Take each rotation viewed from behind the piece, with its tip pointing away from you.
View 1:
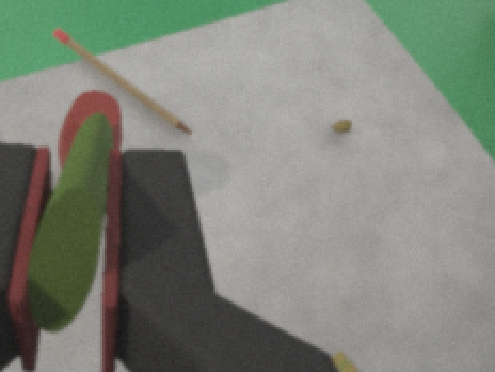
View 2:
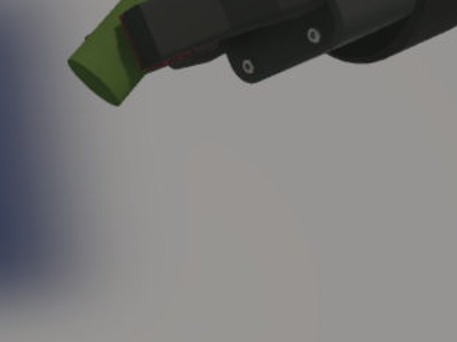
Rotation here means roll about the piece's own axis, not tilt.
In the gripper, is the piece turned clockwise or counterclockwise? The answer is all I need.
clockwise
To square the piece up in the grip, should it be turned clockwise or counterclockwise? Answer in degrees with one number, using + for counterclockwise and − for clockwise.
11
